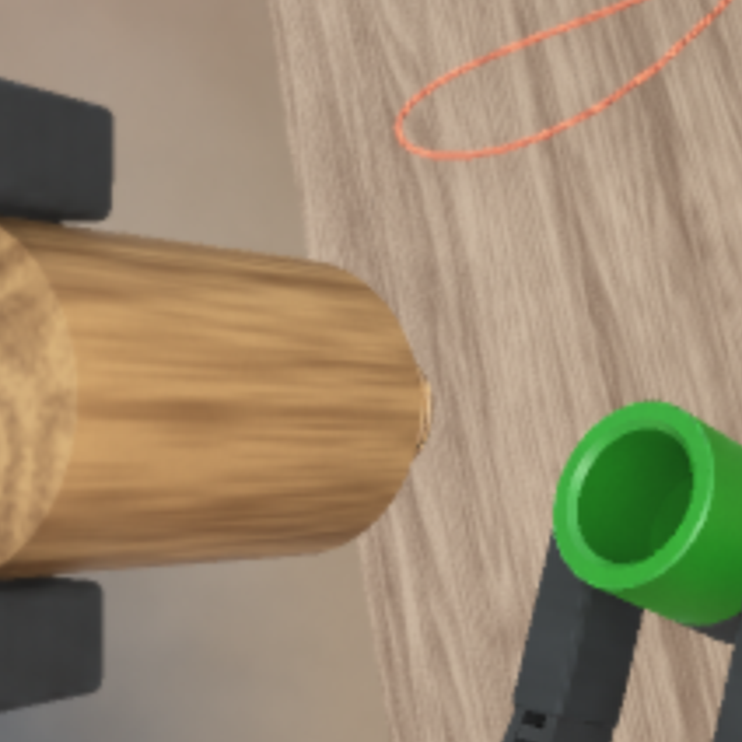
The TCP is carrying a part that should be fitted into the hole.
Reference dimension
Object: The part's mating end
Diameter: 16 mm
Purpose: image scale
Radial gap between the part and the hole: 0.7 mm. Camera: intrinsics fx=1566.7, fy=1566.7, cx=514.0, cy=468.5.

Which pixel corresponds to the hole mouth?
[628, 492]

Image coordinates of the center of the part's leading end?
[376, 410]

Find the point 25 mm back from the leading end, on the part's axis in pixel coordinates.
[244, 406]

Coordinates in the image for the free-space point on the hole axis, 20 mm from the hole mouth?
[524, 438]

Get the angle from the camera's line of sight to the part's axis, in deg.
32

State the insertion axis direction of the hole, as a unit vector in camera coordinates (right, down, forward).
[0.64, 0.32, 0.70]

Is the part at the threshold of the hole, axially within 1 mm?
no

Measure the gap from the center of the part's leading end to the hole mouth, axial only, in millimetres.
30

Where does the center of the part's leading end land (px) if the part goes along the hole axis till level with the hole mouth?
[539, 491]

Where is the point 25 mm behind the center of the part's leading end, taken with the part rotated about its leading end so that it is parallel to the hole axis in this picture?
[207, 326]

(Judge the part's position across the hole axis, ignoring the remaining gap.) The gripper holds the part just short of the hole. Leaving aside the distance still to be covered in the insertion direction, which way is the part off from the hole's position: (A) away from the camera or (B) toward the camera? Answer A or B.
A

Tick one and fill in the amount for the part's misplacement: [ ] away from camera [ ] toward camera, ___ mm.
Away from camera, 14 mm

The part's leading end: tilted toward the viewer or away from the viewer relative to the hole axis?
away

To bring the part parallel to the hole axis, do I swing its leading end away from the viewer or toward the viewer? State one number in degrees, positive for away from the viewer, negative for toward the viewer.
-22

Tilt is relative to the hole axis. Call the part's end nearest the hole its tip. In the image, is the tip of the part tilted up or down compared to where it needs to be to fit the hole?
up

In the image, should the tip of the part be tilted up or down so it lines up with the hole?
down
